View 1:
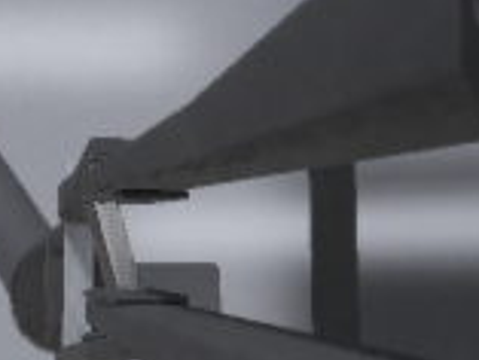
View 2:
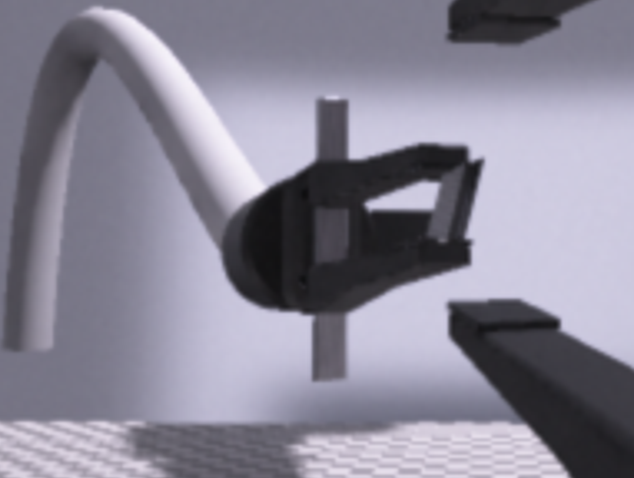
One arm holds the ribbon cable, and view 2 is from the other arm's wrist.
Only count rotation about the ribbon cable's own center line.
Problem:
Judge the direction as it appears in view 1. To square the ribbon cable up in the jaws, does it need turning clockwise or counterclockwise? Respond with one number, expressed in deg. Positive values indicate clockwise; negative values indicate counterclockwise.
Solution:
+16
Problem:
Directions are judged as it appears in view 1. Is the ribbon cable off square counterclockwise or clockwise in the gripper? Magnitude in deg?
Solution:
Counterclockwise, 16°
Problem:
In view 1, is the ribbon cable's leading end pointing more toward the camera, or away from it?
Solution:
Away
